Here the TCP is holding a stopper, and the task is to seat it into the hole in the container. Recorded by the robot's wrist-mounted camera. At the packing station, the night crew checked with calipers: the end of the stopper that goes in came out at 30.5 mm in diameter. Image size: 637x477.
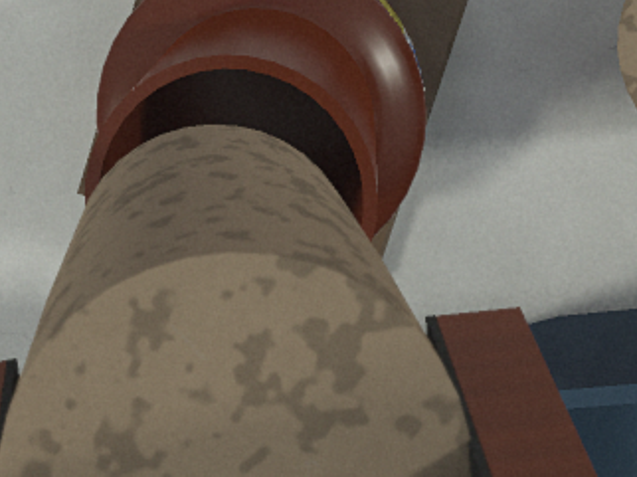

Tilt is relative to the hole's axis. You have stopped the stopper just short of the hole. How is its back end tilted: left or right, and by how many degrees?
Right, 7°

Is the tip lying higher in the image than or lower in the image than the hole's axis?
higher

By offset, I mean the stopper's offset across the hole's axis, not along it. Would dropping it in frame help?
Yes

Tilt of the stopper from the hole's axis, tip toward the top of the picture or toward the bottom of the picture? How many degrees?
up, 2°

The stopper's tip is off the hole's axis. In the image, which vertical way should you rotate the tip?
Down

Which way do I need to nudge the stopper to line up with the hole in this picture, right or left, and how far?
Left, 1 mm
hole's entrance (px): (229, 200)
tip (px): (214, 262)
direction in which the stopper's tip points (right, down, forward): [-0.04, -0.15, 0.99]
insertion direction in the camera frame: [0.09, -0.11, 0.99]
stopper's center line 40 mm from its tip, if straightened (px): (160, 419)
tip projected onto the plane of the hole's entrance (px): (238, 192)
